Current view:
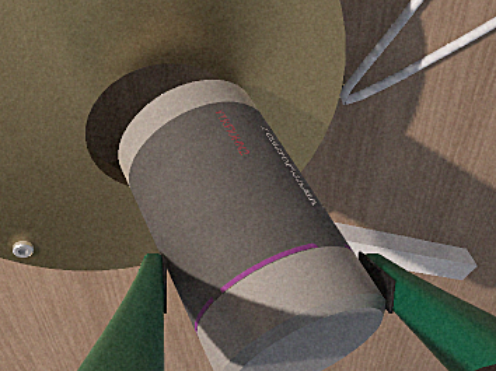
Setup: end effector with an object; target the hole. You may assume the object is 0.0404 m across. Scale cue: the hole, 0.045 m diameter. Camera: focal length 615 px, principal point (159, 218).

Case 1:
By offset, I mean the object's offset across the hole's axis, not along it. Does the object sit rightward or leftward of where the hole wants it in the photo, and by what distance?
Rightward, 5.8 mm
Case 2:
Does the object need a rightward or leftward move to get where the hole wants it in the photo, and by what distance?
Leftward, 5.8 mm
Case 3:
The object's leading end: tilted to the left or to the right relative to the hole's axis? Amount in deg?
10° left
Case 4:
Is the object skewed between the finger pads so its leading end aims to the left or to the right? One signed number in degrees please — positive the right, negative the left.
-21
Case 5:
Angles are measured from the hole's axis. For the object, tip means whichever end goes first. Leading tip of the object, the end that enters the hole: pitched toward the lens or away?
Toward the lens
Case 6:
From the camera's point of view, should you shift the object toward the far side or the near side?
The far side
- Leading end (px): (184, 132)
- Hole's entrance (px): (163, 131)
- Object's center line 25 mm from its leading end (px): (221, 199)
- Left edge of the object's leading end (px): (125, 158)
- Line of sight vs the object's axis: 52°
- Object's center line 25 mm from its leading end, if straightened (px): (202, 193)
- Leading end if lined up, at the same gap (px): (166, 145)
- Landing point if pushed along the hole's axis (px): (180, 119)
